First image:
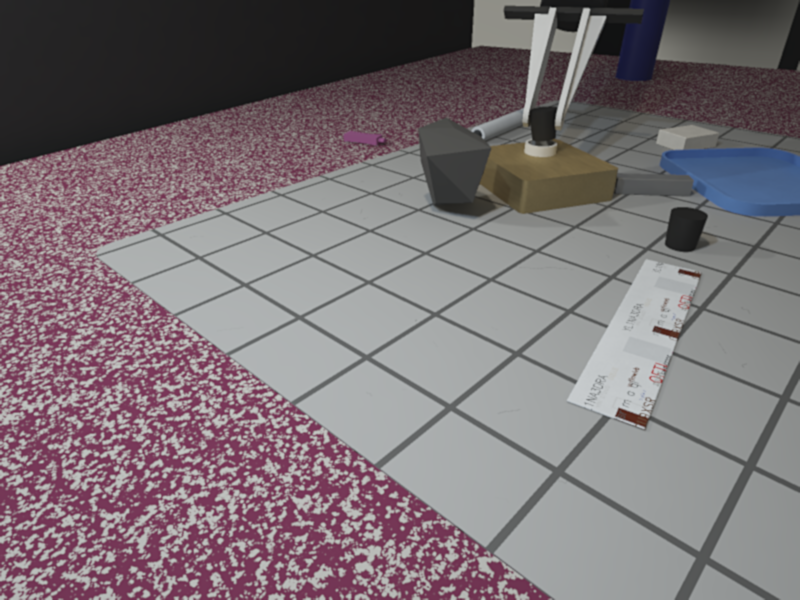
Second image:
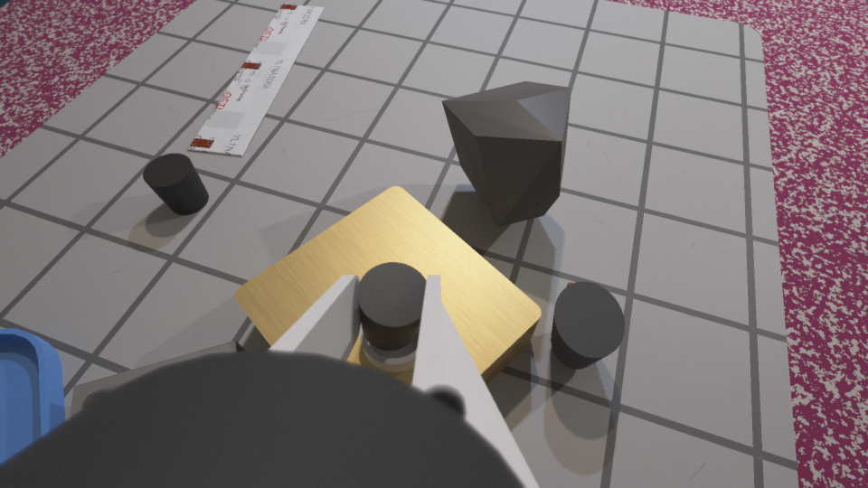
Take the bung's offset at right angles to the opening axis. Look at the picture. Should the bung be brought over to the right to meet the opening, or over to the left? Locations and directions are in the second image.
right
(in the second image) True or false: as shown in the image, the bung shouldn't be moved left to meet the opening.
True
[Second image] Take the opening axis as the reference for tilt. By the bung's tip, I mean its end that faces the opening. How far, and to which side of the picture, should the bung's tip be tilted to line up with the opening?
8° to the right
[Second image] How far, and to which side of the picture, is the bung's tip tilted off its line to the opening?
8° to the left
